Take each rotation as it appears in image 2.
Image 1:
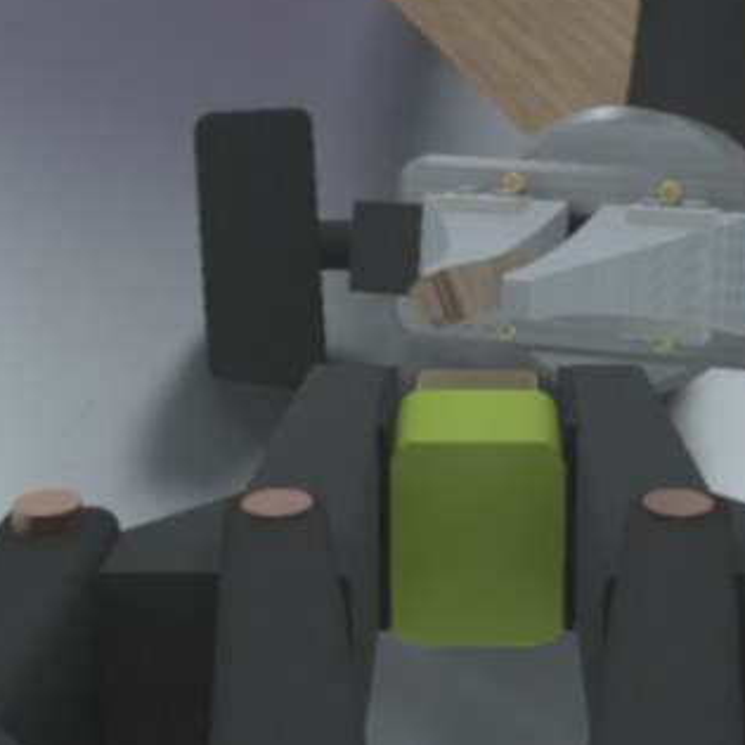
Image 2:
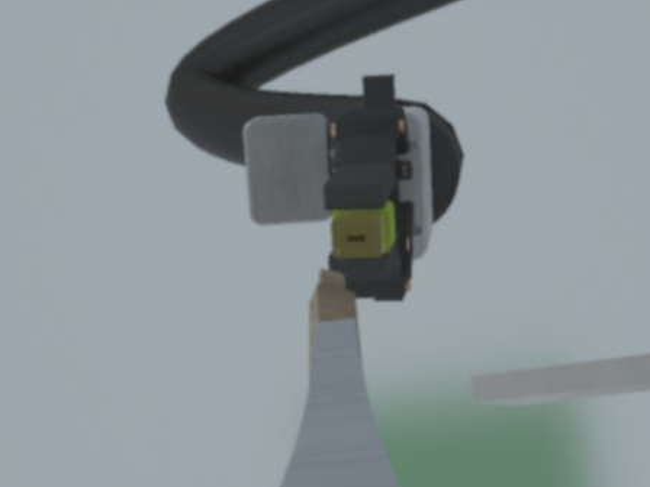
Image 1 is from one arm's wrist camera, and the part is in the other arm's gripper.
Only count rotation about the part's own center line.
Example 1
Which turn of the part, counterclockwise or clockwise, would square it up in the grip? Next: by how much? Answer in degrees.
counterclockwise, 26°

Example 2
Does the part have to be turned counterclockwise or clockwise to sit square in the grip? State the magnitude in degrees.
counterclockwise, 26°
